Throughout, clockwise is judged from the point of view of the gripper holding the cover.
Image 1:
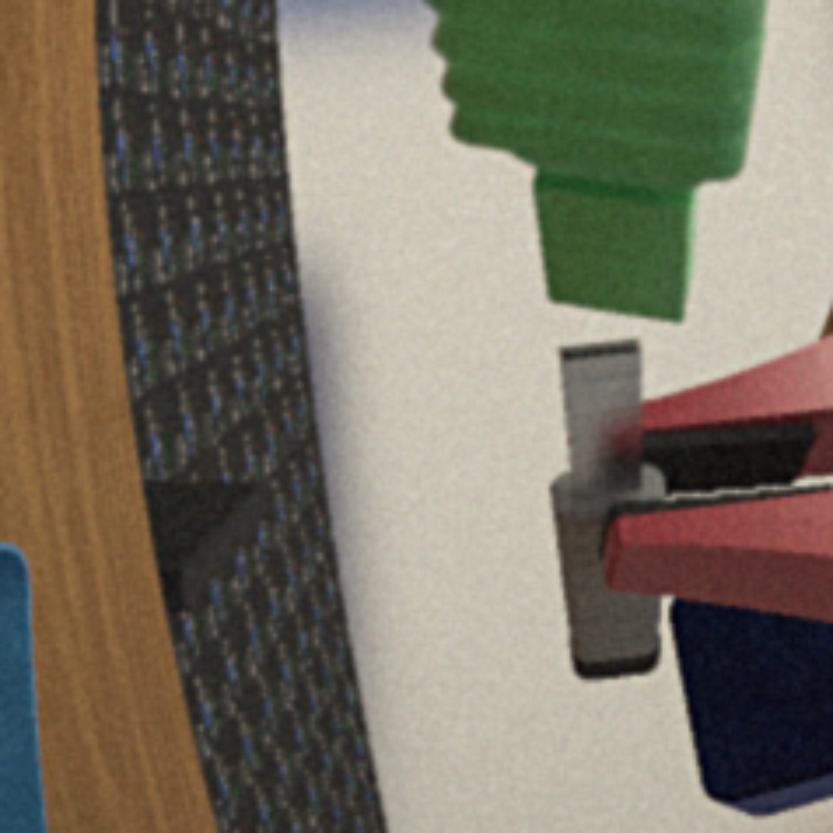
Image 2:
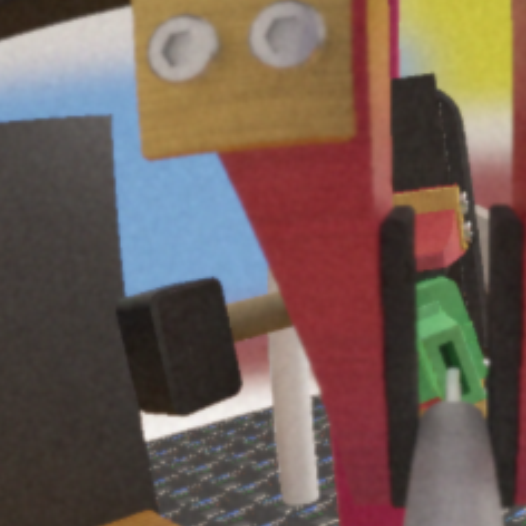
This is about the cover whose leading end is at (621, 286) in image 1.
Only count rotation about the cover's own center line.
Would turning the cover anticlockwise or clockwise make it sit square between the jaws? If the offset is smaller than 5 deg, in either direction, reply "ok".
anticlockwise
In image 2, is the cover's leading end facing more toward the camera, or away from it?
toward
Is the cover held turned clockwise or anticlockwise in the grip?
clockwise
